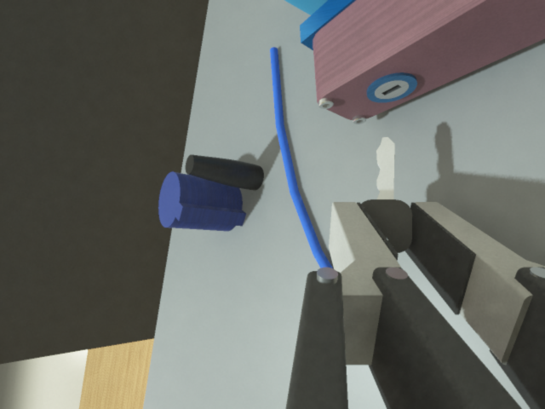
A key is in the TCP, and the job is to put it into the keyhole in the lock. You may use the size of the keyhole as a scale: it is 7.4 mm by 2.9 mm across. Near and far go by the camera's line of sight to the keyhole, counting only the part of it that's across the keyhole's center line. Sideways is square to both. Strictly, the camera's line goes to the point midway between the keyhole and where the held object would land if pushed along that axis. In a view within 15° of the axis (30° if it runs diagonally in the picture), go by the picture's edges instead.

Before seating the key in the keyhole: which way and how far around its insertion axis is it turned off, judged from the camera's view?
clockwise 28°
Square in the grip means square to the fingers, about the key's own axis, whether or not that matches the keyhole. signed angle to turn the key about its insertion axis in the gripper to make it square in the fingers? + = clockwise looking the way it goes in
+22°
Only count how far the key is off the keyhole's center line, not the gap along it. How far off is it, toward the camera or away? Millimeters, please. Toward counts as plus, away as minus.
-1.3 mm
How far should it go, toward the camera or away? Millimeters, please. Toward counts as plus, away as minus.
+1.3 mm
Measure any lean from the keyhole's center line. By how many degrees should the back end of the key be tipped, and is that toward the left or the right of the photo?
7°, toward the right.
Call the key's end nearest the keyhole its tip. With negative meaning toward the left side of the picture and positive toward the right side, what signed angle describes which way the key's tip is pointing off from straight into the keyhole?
+7°
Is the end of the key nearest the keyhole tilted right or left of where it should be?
right
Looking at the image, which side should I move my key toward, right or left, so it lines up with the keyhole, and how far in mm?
Right, 4.5 mm
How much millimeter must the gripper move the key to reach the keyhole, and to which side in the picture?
4.5 mm to the right
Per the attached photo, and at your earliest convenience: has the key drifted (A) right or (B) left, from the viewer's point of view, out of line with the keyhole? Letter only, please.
B
